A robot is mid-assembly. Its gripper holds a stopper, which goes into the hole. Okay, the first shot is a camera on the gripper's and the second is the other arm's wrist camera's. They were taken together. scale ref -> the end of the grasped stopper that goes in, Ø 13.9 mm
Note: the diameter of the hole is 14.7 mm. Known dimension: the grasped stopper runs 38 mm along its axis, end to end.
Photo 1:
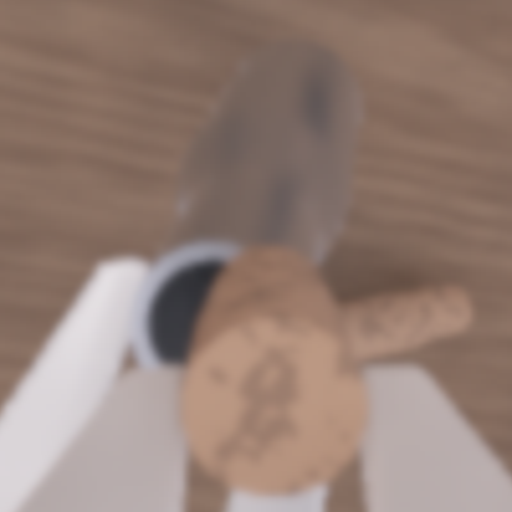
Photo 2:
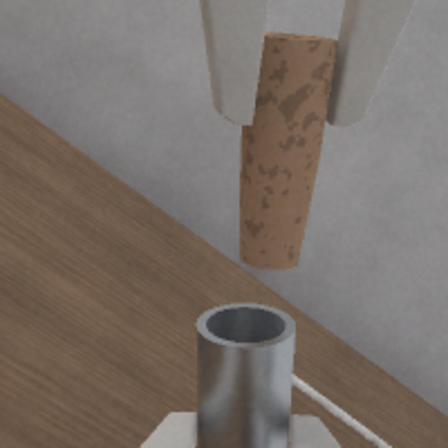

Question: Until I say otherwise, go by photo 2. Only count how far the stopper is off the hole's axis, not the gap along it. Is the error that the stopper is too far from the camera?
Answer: Yes
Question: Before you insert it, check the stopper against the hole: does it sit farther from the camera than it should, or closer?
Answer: Farther
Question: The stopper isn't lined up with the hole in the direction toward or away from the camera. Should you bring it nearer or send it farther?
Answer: Nearer
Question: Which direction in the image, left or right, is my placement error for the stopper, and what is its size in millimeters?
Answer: Right, 3.8 mm
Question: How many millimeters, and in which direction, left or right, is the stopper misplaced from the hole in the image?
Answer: 3.8 mm, right
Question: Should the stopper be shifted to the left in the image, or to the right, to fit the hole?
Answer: It should be shifted to the left.
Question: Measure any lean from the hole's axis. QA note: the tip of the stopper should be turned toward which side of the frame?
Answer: Right
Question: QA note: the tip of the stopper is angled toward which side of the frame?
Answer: Left
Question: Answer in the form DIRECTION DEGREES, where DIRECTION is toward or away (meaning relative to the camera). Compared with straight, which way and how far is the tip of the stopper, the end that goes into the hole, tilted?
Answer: toward 4
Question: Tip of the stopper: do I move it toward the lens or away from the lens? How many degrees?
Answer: Away from the lens, 4°
